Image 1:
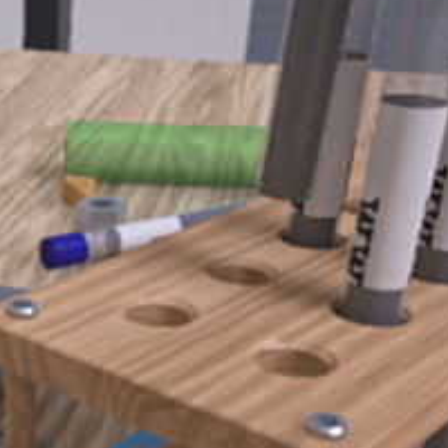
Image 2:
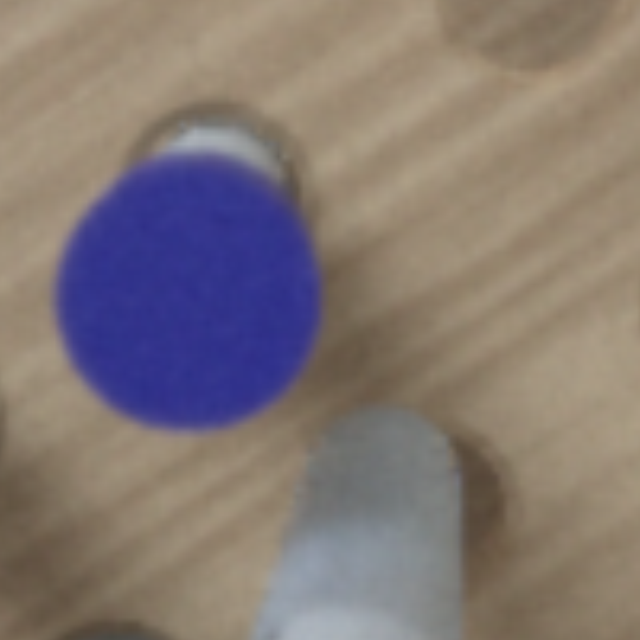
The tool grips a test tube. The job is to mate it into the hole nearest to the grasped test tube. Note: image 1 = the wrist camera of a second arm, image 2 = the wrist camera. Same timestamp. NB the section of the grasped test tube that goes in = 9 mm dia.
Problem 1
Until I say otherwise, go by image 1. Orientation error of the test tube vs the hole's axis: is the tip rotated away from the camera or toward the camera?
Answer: Toward

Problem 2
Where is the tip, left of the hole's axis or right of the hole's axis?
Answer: Right

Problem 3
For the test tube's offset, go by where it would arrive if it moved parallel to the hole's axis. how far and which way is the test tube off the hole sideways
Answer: 4.9 mm right

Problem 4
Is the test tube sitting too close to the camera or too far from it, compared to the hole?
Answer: Too close

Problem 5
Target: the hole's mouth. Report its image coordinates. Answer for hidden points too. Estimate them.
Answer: (240,271)

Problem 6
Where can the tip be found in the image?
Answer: (283,193)

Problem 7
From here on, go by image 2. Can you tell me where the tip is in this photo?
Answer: (381,481)

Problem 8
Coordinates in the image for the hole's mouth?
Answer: (424,515)

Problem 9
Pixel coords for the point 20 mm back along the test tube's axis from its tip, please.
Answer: (370,555)

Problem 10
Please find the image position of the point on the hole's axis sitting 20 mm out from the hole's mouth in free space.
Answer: (443,578)

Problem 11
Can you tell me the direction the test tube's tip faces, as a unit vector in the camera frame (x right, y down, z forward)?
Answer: [0.05, -0.24, 0.97]

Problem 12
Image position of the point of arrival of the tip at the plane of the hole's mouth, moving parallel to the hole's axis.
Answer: (373,444)

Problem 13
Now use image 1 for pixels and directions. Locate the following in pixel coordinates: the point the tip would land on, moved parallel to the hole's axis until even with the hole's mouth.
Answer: (270,279)
